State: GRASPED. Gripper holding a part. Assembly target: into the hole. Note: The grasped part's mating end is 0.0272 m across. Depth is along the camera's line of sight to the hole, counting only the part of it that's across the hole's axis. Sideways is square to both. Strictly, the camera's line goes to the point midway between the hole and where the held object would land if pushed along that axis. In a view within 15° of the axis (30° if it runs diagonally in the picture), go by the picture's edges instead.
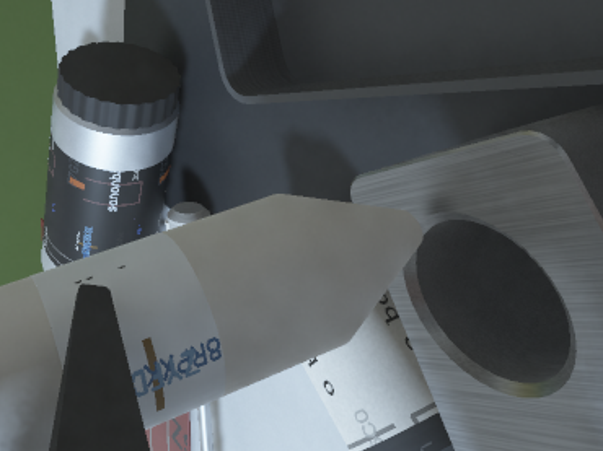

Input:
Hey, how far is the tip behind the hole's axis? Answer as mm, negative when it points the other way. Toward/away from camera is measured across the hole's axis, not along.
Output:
0.4
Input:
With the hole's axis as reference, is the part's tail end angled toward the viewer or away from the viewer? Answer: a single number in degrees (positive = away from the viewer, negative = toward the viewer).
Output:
10
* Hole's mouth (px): x=478, y=301
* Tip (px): x=408, y=227
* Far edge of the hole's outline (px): x=426, y=318
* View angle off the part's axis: 55°
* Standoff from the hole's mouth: 5.0 mm
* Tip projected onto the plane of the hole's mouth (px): x=426, y=220
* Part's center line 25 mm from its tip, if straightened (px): x=313, y=262
